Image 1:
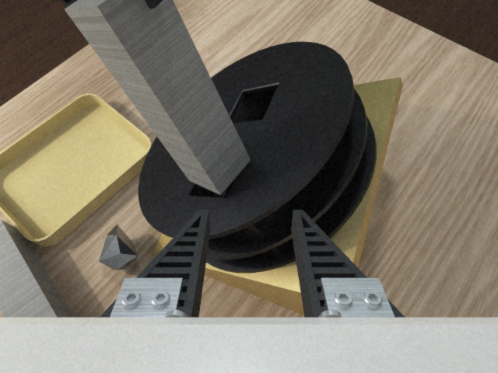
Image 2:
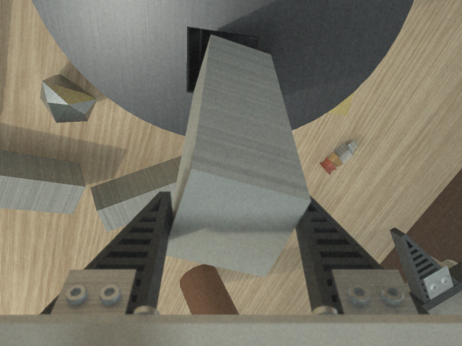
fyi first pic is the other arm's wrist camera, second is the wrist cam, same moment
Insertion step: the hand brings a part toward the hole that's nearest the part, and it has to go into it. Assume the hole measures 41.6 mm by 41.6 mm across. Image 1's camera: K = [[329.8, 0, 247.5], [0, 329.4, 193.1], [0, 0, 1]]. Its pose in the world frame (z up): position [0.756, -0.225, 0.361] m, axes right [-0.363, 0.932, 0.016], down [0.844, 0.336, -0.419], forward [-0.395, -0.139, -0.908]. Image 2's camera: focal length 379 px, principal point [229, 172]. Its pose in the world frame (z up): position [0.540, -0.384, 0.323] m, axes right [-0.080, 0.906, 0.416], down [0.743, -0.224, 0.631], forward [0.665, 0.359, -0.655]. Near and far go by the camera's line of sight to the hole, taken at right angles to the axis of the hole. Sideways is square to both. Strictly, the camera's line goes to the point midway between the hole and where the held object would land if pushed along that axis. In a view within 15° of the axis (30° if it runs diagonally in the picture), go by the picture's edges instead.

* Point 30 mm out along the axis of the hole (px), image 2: [210, 90]

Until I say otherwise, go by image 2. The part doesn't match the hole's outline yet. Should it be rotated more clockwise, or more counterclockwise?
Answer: It should be rotated more counterclockwise.

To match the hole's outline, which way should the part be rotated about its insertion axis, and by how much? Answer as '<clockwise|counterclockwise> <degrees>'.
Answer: counterclockwise 13
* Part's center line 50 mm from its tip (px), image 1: [189, 121]
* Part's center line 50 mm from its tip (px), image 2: [231, 110]
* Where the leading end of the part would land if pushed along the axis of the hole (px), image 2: [232, 69]

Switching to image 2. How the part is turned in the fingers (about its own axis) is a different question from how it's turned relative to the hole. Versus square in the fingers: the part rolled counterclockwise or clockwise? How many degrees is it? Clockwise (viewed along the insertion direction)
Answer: Clockwise, 18°
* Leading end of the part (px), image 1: [219, 170]

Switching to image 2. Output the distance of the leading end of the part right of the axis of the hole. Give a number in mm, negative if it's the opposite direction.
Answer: 7.3

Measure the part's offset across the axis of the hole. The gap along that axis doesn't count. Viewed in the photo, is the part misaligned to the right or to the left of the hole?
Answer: Right
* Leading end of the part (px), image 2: [231, 73]
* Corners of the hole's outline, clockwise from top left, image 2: [188, 28], [258, 38], [250, 101], [188, 91]
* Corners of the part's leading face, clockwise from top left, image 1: [218, 149], [250, 160], [220, 195], [189, 180]
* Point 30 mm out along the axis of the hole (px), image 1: [193, 150]
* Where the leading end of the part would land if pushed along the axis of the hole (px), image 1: [223, 174]

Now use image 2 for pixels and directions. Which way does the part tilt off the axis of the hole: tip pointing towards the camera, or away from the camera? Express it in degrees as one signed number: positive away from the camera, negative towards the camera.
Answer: 9

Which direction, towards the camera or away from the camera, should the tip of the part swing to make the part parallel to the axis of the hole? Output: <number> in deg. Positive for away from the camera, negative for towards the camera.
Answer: -9
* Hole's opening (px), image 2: [221, 66]
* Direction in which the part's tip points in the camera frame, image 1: [0.34, 0.61, 0.71]

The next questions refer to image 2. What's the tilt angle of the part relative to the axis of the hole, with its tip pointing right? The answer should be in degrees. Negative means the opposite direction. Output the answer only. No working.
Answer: -7
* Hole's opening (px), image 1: [217, 174]
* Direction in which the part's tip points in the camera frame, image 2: [0.00, -0.58, 0.82]

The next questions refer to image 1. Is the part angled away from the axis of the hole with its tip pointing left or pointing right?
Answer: Left
